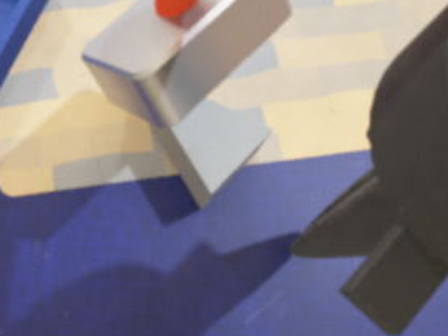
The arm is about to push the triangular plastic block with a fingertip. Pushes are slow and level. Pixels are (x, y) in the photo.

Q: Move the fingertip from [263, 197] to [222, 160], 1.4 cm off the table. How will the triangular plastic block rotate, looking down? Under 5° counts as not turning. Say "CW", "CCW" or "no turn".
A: no turn
